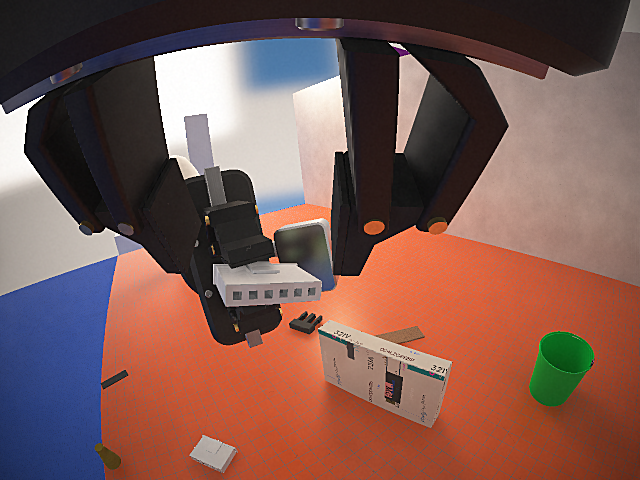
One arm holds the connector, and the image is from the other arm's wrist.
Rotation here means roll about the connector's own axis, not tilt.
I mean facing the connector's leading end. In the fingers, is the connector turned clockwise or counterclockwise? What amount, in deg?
Clockwise, 15°
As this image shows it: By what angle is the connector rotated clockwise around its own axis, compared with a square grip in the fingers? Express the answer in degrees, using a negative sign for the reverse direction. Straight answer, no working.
15
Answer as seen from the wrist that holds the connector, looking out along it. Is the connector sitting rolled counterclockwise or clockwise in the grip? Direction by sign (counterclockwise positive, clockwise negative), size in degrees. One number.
15
